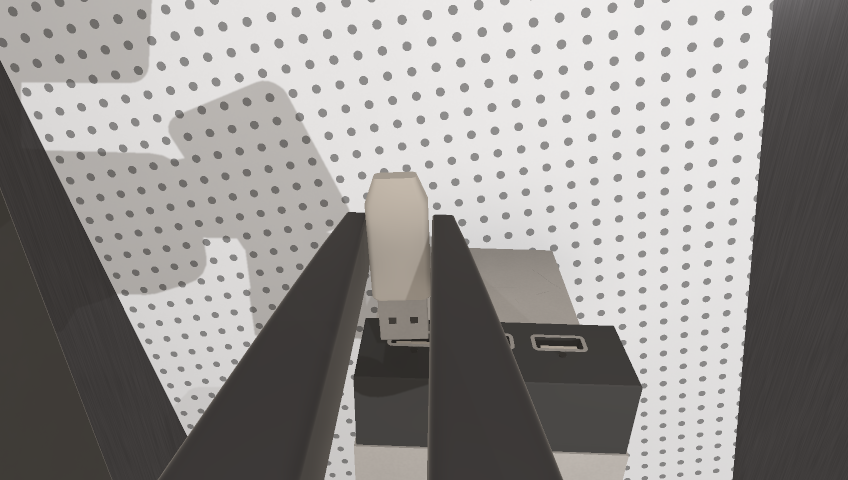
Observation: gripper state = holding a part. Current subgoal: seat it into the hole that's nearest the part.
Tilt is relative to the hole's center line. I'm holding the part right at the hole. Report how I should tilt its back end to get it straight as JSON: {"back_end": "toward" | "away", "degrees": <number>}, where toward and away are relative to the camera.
{"back_end": "toward", "degrees": 4}
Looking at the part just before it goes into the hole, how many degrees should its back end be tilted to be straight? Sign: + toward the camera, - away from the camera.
+4°
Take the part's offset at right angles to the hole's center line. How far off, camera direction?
5 mm too close to the camera.
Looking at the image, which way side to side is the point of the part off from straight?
Right
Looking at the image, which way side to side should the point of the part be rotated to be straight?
Left
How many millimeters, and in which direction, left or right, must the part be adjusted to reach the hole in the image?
3 mm, right
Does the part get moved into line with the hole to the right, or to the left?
right
